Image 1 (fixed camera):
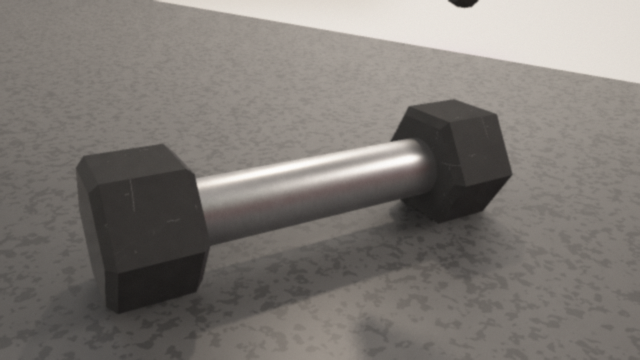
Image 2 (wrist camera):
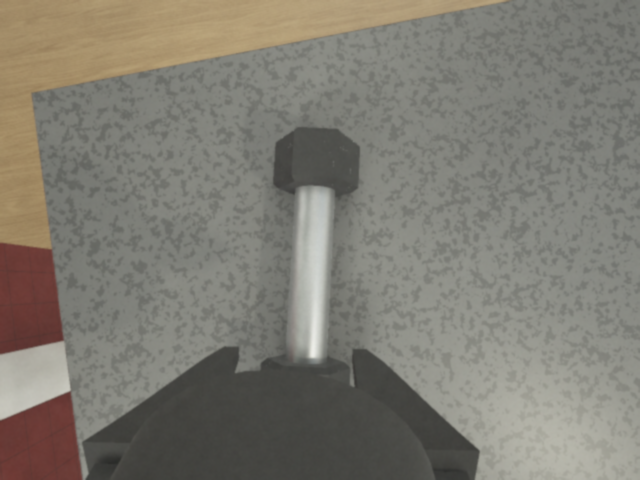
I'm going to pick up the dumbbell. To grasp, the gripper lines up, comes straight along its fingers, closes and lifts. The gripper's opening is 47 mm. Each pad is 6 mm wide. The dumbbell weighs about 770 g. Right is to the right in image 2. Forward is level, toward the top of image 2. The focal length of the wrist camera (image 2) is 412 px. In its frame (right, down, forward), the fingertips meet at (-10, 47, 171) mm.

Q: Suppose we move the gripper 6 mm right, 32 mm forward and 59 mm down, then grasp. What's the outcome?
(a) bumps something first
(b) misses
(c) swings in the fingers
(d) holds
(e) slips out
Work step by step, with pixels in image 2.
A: Open fingertips: (271, 277) and (354, 279)
Their height above the table: 32 mm
Way in: clear.
The fingers overlap it by 4 mm from their tips.
They meet a corner or a slope.
That's too steep for friction to hold.
Answer: e

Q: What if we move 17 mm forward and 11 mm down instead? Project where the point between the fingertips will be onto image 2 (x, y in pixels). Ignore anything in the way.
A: (297, 309)

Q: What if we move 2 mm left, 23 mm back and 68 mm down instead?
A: (298, 375)

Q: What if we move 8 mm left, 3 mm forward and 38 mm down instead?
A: (284, 335)

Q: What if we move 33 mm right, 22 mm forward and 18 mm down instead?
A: (369, 297)
